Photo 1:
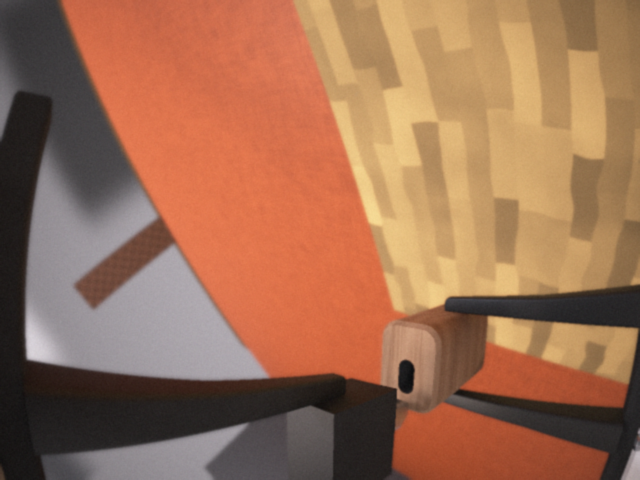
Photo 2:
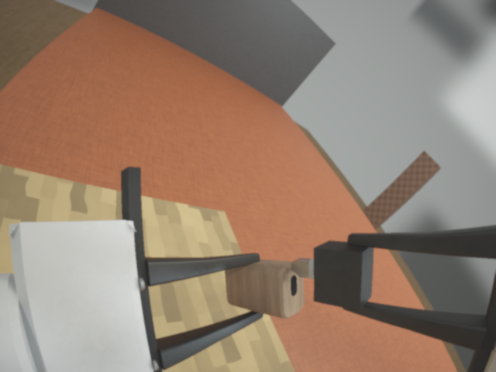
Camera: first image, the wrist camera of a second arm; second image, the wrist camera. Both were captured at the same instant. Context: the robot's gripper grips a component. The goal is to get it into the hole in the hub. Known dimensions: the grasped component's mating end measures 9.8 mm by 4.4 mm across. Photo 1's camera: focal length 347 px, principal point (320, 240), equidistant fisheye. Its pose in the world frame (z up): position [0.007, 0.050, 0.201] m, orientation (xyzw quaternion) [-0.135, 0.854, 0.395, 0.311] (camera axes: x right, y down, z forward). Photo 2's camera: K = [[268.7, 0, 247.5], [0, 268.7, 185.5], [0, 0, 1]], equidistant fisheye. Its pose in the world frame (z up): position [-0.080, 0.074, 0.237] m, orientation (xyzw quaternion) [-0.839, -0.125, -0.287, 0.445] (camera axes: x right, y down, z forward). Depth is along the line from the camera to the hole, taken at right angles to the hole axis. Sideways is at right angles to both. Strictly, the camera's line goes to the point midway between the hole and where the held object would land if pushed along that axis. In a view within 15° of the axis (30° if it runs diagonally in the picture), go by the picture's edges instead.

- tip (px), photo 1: (405, 409)
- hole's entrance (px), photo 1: (406, 377)
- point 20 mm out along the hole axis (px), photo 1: (362, 400)
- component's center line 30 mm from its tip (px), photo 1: (334, 443)
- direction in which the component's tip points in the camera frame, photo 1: [0.73, 0.07, 0.68]
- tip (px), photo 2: (292, 265)
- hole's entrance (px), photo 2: (293, 285)
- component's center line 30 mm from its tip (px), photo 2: (349, 274)
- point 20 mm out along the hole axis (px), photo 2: (329, 289)
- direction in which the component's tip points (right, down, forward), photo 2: [-0.72, 0.04, 0.69]
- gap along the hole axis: 0.3 mm
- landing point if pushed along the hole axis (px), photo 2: (292, 265)
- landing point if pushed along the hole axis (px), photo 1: (405, 408)

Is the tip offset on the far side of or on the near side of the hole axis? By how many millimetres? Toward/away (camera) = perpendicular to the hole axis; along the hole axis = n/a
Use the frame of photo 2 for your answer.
near side, 3.8 mm

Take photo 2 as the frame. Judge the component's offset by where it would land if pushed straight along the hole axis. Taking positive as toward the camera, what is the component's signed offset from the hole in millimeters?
+3.8 mm

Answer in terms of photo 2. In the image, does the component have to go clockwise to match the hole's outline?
Yes.

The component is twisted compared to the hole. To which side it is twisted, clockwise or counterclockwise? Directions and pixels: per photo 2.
Counterclockwise

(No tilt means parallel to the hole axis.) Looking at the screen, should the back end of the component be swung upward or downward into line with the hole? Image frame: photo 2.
upward

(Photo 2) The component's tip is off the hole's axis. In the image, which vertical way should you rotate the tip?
Down

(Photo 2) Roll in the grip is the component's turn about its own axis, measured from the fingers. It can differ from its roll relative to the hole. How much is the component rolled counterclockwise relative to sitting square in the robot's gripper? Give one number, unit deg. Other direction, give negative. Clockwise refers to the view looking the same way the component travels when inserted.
3

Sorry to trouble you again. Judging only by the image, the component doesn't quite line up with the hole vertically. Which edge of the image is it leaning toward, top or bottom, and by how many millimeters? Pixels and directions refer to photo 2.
Top, 9.8 mm

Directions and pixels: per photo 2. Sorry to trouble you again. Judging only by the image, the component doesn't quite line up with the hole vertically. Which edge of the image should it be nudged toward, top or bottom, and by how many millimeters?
Bottom, 9.8 mm
